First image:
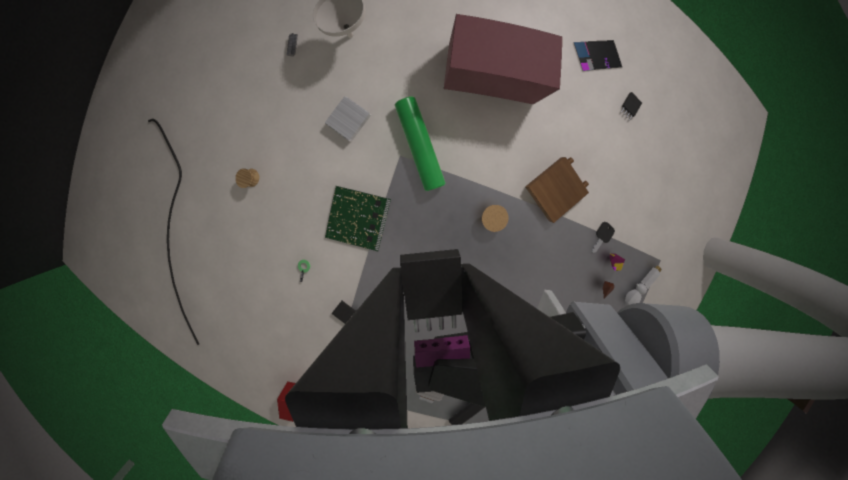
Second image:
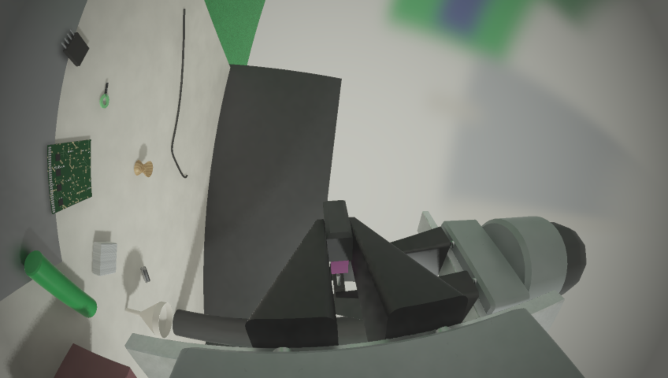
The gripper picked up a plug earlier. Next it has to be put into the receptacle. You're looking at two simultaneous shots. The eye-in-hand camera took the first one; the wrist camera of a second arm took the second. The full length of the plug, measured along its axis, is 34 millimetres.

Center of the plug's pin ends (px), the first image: [435, 329]
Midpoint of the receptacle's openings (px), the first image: [441, 343]
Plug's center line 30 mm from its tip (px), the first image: [430, 265]
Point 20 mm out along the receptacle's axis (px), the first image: [438, 305]
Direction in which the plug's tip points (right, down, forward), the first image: [0.08, 0.90, 0.43]
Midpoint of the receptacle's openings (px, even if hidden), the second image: [337, 256]
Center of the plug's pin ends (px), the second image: [337, 264]
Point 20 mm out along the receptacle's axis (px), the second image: [338, 280]
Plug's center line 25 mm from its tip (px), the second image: [339, 290]
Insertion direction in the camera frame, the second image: [-0.02, -0.84, -0.54]
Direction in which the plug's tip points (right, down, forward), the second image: [-0.05, -0.84, -0.54]
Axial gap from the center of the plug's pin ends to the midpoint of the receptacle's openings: 8.2 mm
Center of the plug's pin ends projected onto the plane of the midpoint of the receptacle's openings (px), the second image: [337, 253]
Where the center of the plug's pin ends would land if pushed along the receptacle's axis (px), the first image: [436, 343]
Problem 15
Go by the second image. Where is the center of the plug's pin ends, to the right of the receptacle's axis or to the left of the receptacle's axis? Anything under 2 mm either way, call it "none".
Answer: none
